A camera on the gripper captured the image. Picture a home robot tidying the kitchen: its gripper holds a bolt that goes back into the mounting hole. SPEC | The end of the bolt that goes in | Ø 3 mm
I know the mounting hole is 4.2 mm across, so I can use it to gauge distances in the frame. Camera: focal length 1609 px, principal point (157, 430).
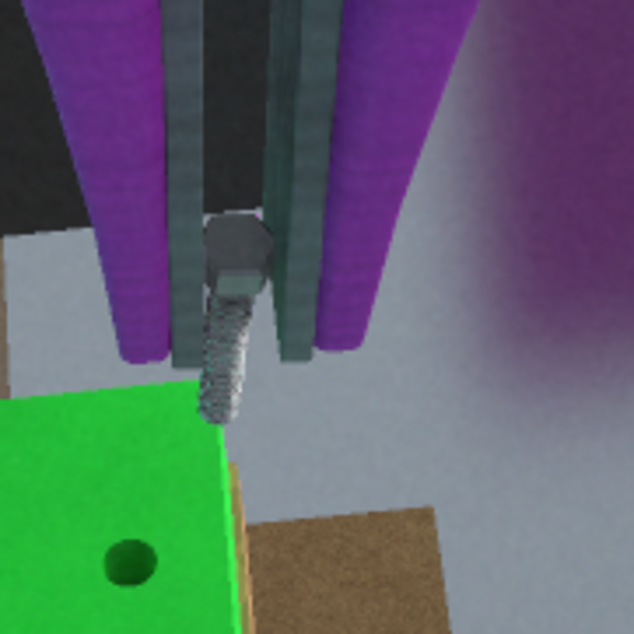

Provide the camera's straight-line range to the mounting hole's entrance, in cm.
12.2 cm
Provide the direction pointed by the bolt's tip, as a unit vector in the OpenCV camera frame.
[-0.03, 0.49, 0.87]
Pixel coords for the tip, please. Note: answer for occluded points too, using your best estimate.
(217, 408)
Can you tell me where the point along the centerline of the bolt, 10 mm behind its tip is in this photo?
(226, 332)
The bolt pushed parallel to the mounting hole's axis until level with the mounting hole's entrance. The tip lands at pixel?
(231, 498)
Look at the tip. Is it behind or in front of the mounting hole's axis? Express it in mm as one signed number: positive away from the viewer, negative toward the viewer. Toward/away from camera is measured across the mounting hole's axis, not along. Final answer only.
4
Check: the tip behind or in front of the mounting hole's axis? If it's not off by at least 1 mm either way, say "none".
behind
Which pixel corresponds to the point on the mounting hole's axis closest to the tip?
(107, 476)
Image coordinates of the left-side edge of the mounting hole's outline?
(102, 568)
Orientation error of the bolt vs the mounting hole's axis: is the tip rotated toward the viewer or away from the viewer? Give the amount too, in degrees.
6.9° away
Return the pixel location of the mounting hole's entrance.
(129, 562)
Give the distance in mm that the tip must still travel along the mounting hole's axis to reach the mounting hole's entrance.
12 mm
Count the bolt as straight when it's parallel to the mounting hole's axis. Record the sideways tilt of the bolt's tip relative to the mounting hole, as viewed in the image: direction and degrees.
Left, 7.2°
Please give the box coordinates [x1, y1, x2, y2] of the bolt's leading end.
[196, 390, 238, 426]
